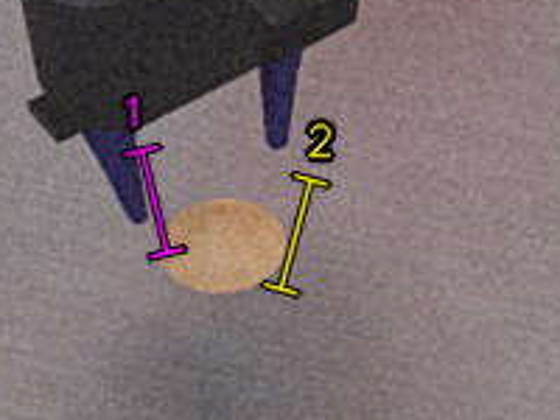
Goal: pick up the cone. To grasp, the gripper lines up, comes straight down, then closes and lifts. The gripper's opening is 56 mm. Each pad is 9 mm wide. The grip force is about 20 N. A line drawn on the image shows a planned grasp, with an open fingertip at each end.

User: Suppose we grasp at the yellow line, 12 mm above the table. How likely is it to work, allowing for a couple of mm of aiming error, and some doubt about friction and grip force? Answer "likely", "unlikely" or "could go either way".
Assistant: unlikely
